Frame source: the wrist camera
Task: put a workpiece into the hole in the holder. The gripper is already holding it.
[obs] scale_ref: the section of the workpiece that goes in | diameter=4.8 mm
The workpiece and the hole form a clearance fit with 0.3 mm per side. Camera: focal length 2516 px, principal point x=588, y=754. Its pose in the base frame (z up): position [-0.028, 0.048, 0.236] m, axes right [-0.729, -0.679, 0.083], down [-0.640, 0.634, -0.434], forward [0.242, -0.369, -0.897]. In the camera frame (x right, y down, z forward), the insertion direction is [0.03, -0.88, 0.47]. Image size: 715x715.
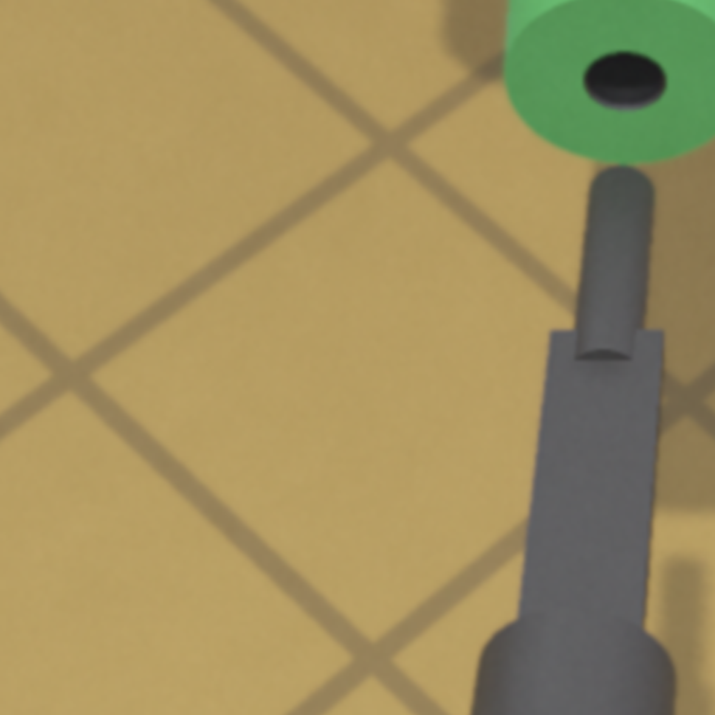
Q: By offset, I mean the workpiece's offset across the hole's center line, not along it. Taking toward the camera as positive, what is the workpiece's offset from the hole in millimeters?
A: -2.2 mm
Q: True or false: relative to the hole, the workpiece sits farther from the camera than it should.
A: True
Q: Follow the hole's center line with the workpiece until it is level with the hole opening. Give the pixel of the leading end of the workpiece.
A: x=625, y=103
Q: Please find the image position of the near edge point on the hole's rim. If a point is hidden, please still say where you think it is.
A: x=626, y=53
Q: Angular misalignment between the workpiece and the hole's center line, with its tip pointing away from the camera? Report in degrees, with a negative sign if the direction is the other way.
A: 10.5
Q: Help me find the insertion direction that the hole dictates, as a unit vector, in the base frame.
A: [0.65, -0.76, -0.04]
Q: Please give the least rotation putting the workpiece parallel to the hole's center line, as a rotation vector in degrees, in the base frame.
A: [-8, -7, 3]
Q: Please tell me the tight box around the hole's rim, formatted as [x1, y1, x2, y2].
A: [586, 54, 663, 108]
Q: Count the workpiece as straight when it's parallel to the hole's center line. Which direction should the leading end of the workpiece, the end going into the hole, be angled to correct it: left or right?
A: left
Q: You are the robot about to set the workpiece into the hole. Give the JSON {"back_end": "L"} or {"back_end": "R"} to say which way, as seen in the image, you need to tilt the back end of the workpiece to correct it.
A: {"back_end": "R"}
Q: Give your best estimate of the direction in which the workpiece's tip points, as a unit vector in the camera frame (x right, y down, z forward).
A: [0.07, -0.78, 0.63]
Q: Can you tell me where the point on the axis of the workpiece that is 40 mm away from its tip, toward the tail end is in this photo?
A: x=581, y=621
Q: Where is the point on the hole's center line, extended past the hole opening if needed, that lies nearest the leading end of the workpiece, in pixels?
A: x=622, y=169
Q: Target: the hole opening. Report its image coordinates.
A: x=625, y=81
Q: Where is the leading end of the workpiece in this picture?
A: x=622, y=191
